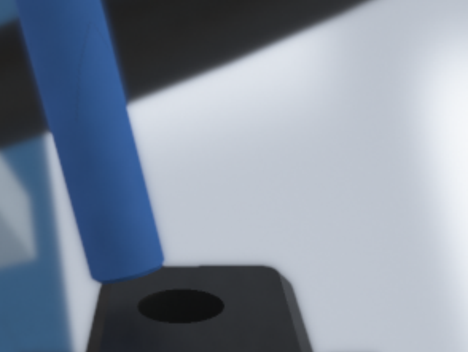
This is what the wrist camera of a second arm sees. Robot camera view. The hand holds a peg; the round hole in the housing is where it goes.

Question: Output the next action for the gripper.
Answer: Swing the peg's back end 12.7 deg right and 9.5 deg closer to the camera, pivoting on its tip. Move the peg 5.0 mm right. Then guide it straight in.

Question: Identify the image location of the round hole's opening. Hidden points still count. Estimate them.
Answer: (180, 305)

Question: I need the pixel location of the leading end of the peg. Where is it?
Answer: (129, 273)

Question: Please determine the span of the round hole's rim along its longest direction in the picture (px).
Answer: 87

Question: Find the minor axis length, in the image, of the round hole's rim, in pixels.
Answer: 34

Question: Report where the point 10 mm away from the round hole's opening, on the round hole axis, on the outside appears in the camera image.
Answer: (179, 209)

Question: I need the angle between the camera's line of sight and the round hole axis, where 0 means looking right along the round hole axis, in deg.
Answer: 66.7

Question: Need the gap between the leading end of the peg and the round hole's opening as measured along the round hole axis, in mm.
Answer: 3.4

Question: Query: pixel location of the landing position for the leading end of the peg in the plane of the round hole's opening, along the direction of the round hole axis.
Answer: (130, 305)
